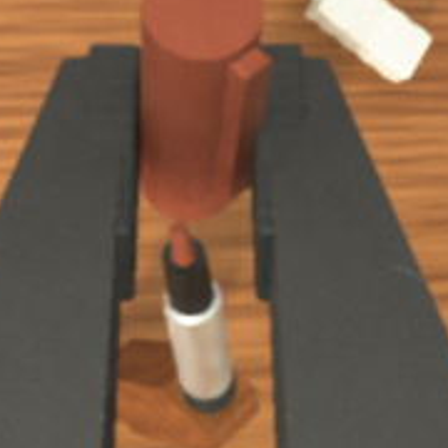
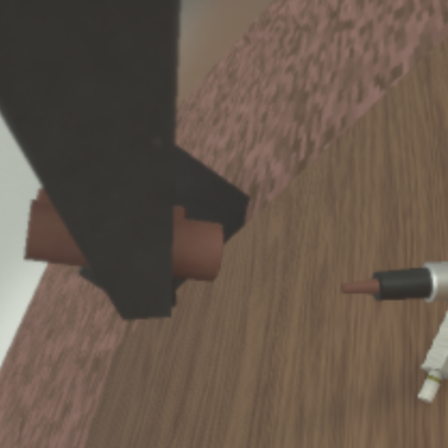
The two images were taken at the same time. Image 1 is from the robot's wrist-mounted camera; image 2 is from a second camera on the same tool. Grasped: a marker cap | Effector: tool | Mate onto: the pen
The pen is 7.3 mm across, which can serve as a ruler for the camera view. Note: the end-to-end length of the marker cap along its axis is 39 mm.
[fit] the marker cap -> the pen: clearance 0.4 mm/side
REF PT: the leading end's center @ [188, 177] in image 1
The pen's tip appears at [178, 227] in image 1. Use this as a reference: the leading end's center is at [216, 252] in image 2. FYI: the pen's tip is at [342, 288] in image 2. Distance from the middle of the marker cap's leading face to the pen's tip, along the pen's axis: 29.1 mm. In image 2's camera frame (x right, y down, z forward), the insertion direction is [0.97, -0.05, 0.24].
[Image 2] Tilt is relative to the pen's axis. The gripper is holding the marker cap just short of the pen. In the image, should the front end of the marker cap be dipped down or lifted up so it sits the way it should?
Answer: up
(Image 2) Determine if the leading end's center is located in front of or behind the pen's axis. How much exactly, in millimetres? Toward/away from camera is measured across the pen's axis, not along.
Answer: In front, 6.3 mm
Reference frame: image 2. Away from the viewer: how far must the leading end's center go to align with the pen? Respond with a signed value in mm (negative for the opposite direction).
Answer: +6.3
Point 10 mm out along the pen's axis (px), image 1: [171, 189]
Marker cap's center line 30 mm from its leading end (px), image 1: [199, 51]
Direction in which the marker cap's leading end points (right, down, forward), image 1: [-0.04, 0.52, 0.86]
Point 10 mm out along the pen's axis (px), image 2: [299, 291]
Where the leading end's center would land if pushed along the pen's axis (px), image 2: [350, 245]
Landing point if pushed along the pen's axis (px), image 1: [207, 290]
